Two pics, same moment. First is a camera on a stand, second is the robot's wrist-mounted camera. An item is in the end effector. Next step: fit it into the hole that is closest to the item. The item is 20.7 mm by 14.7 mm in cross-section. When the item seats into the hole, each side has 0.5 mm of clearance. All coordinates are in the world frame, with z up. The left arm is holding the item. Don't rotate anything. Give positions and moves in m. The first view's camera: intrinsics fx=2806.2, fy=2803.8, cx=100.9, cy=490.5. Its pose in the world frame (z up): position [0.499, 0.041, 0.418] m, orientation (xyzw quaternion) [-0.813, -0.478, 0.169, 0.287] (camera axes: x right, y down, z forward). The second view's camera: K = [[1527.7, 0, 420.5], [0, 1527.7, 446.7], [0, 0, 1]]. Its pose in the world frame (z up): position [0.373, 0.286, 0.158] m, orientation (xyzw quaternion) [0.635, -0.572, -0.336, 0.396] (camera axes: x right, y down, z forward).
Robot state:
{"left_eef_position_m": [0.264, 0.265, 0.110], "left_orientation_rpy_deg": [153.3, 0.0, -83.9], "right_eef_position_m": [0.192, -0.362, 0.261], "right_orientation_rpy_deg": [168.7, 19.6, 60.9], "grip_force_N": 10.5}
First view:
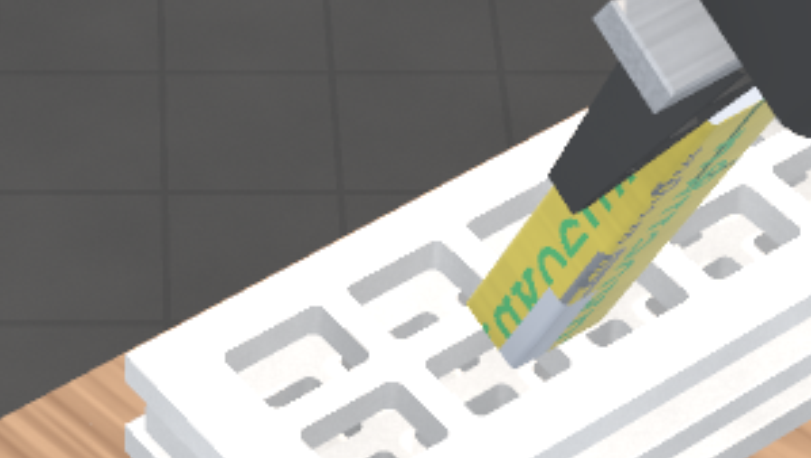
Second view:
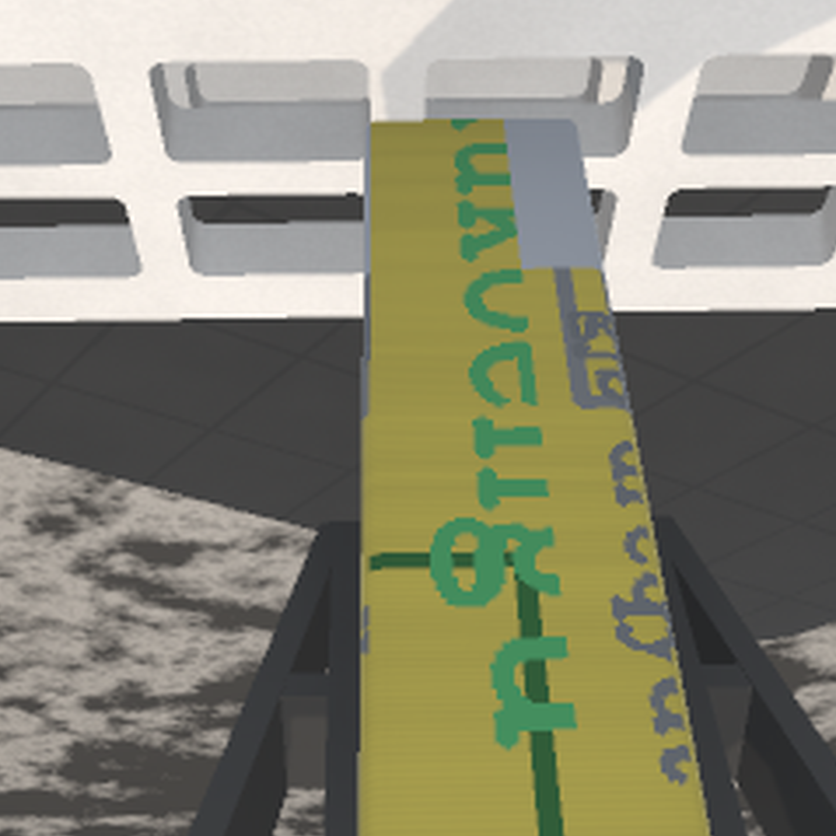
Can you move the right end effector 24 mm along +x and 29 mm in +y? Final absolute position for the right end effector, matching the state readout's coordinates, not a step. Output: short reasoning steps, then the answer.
Now at [0.192, -0.362, 0.261]
Move by [0.024, 0.029, 0.000]
x: 0.192 + 0.024 = 0.216
y: -0.362 + 0.029 = -0.333
z: 0.261 + 0.000 = 0.261
Final answer: [0.216, -0.333, 0.261]
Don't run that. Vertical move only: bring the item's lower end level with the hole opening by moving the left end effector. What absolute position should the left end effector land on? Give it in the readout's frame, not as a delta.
[0.264, 0.265, 0.101]
